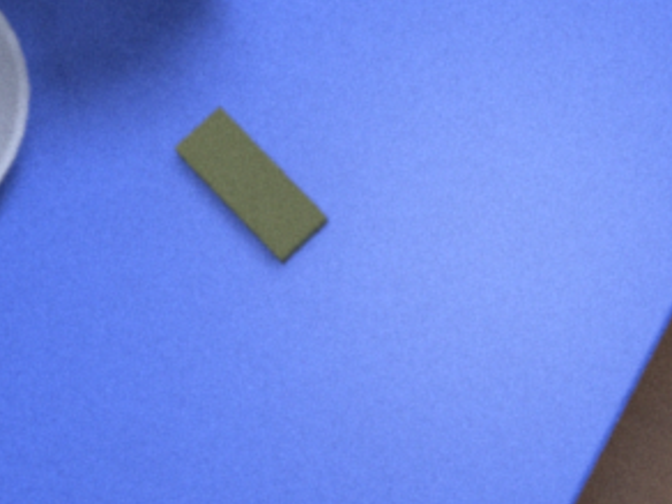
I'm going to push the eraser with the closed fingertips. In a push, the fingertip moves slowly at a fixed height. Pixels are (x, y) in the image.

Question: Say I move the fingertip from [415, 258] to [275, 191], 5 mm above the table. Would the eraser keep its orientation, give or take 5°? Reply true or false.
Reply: true
